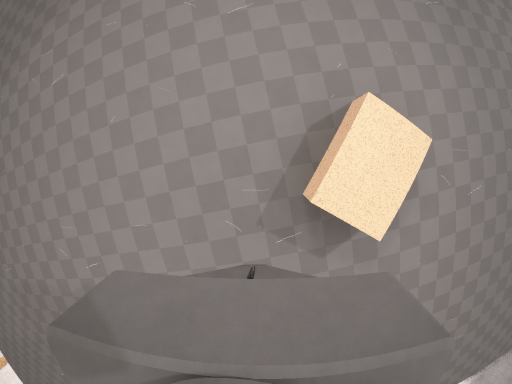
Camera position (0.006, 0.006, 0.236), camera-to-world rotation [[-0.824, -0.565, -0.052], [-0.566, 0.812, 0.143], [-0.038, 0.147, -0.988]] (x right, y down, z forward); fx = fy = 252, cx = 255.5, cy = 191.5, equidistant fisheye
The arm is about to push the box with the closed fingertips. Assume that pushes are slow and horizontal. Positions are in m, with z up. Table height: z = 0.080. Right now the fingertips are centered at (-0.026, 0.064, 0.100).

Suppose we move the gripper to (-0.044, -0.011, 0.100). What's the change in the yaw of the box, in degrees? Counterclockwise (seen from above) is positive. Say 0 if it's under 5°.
0

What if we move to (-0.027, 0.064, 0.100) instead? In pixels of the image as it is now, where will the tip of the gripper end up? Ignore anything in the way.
(255, 268)

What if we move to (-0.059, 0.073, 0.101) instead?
(288, 304)
